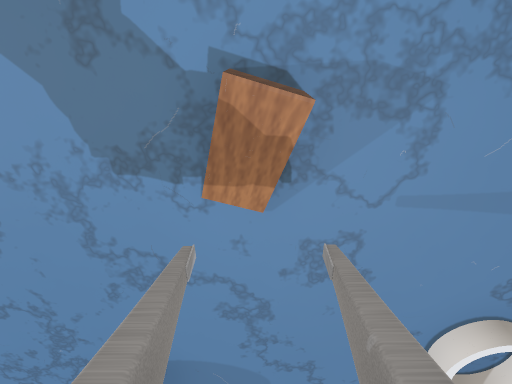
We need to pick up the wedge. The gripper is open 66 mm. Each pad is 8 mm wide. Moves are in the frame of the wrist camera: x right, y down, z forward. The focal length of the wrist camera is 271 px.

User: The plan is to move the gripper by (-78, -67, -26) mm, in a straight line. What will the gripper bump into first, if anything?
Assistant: Nothing

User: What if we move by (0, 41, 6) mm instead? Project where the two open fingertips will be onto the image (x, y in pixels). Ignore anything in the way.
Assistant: (198, 324) and (320, 323)

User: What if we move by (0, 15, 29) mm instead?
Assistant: (205, 265) and (311, 264)

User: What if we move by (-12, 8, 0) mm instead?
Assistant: (172, 265) and (300, 264)

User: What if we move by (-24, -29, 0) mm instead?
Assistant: (149, 195) and (277, 194)
